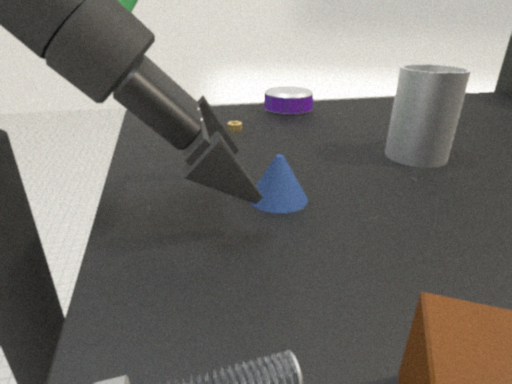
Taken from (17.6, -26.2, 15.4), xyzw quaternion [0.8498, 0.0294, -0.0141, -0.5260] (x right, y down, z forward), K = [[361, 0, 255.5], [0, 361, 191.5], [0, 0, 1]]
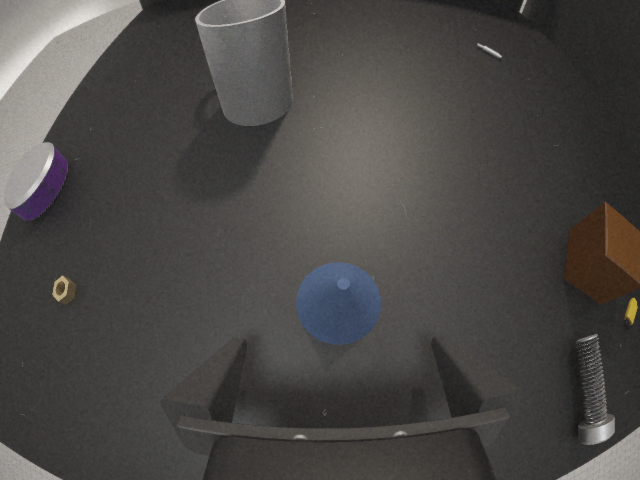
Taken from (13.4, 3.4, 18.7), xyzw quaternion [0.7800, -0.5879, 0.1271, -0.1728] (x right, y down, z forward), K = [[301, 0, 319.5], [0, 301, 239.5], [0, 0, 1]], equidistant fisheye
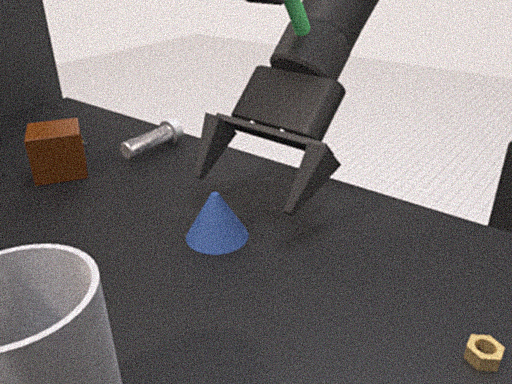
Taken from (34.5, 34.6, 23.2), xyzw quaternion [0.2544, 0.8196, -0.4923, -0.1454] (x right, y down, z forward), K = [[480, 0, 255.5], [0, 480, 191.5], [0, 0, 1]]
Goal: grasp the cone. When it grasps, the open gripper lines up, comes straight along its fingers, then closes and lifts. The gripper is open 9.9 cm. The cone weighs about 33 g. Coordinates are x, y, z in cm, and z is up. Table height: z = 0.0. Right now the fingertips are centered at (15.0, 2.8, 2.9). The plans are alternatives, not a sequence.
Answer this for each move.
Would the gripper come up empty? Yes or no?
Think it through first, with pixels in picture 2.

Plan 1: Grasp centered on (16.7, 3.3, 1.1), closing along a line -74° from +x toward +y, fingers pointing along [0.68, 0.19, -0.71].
Open fingertips: (255, 315) and (419, 314)
Their height above the table: 1.1 cm
Way in: clear.
The fingers overlap it by 1.0 cm from their tips.
They meet a corner or a slope.
That's too steep for friction to hold.
Answer: Yes

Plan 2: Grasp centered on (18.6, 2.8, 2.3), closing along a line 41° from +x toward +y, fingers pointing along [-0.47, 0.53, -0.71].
Open fingertips: (319, 215) and (397, 362)
Their height above the table: 2.3 cm
Way in: clear.
The fingers overlap it by 0.5 cm from their tips.
They meet a corner or a slope.
That's too steep for friction to hold.
Answer: Yes
